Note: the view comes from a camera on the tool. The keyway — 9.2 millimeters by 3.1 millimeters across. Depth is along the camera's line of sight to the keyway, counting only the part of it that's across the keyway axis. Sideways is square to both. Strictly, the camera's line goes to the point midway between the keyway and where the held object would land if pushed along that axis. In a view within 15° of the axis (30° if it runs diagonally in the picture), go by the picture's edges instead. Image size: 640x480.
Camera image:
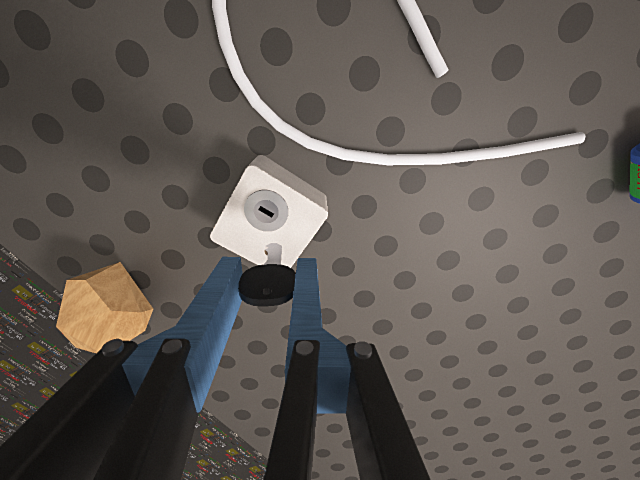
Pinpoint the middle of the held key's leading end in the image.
(273, 245)
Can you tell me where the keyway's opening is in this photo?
(266, 211)
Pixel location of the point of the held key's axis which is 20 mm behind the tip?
(270, 267)
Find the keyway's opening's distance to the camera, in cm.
17.2 cm
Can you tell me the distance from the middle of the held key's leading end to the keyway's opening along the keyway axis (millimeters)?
26.8
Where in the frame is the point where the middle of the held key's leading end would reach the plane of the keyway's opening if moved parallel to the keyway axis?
(280, 223)
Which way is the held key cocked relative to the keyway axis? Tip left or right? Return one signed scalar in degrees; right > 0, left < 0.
-4.1
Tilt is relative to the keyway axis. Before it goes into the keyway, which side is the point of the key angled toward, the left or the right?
It's angled toward the left.
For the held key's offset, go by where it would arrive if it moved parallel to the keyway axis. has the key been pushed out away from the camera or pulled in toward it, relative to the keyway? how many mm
pushed out away from the camera, 4.4 mm
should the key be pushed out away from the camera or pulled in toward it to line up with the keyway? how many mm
pulled in toward the camera, 4.4 mm
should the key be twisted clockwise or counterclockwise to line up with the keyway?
clockwise
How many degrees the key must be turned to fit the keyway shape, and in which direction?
32.1° clockwise
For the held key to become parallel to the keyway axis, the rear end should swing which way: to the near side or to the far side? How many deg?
0.9 deg to the near side
